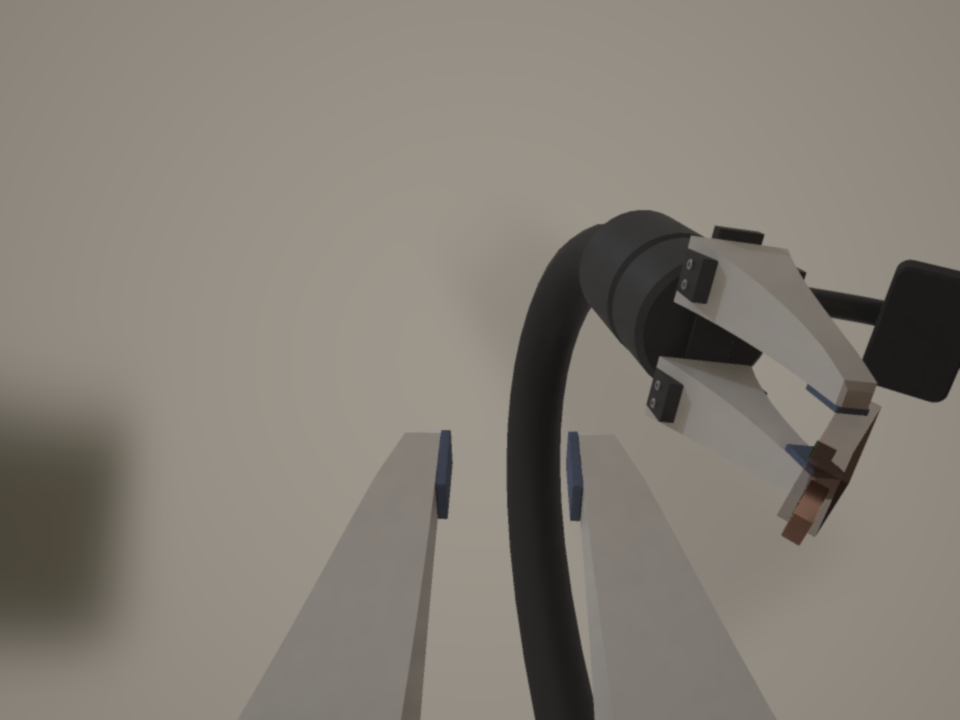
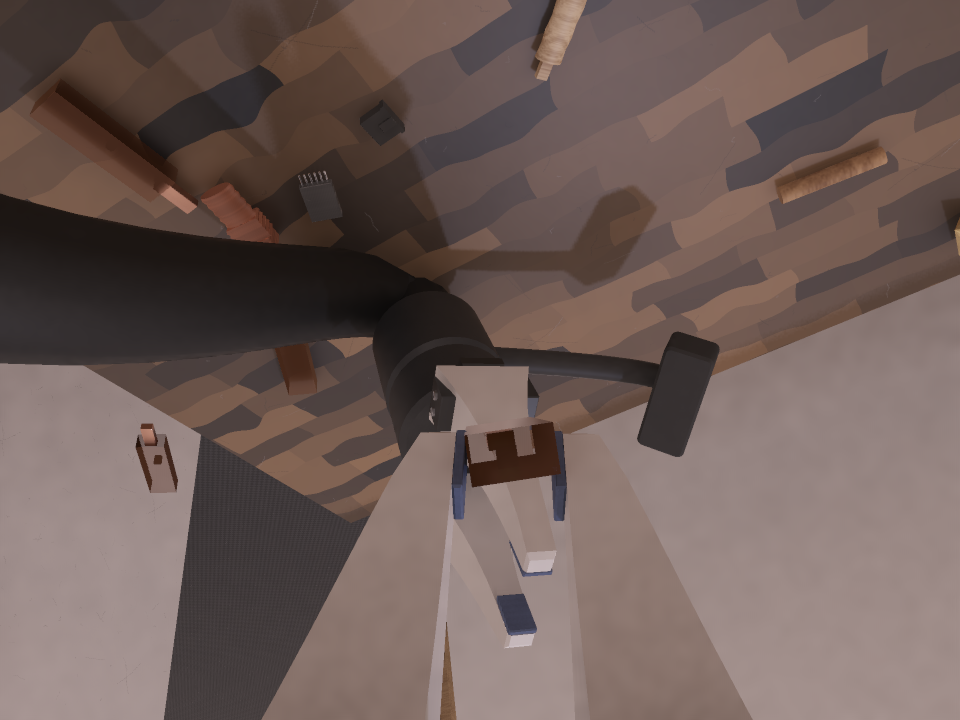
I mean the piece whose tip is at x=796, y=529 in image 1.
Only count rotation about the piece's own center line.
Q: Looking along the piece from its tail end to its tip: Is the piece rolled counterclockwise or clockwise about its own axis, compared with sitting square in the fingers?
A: counterclockwise
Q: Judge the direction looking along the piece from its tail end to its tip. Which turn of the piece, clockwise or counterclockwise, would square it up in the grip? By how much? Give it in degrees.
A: 9 degrees clockwise
